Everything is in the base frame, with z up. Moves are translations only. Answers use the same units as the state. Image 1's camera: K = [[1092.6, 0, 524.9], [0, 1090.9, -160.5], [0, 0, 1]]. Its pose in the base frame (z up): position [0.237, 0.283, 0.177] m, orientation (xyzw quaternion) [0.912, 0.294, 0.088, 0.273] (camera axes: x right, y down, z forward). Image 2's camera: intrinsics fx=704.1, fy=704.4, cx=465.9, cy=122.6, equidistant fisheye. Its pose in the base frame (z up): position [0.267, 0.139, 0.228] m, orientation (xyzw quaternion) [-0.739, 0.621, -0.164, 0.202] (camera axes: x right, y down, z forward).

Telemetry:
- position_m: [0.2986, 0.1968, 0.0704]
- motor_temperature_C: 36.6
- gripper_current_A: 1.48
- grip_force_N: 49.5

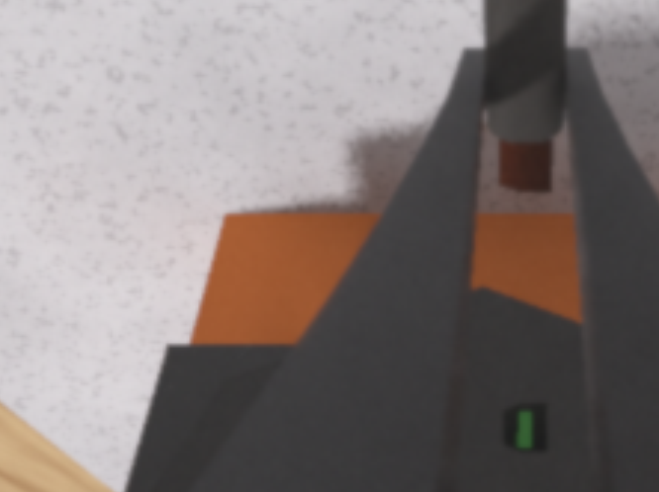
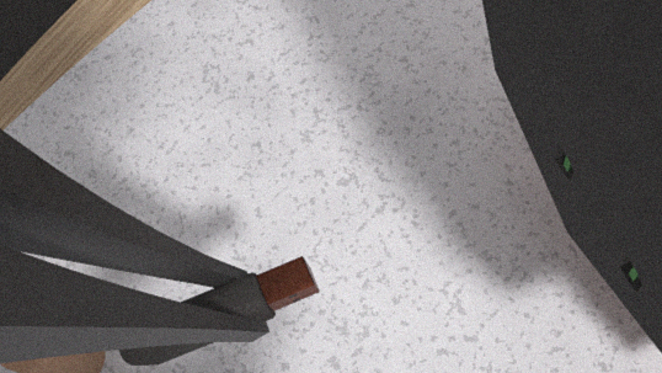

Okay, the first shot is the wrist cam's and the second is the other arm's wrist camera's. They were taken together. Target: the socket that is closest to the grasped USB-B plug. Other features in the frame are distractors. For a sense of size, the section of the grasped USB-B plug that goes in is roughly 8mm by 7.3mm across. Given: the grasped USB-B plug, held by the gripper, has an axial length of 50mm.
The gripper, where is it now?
[0.2986, 0.1968, 0.0704]

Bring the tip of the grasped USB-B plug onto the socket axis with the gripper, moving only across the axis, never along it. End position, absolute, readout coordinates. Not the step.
[0.2985, 0.1967, 0.0705]

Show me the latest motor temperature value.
36.6 C
